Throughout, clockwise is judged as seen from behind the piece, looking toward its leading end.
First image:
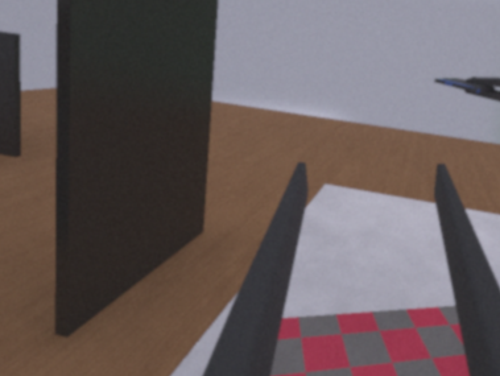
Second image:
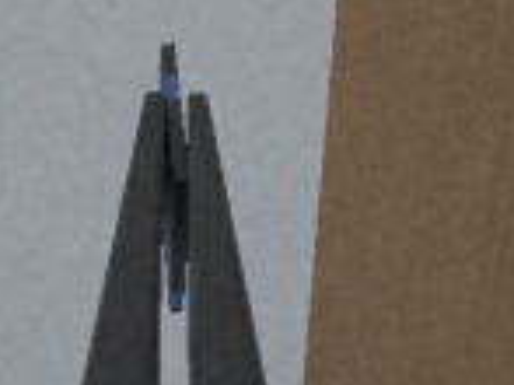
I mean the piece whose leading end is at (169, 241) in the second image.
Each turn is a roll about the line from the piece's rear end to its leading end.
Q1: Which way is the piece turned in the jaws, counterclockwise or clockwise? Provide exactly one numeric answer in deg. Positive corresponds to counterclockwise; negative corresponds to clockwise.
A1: +5.1
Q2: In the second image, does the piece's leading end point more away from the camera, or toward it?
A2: Away
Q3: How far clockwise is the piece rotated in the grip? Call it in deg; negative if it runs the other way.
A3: -5.1
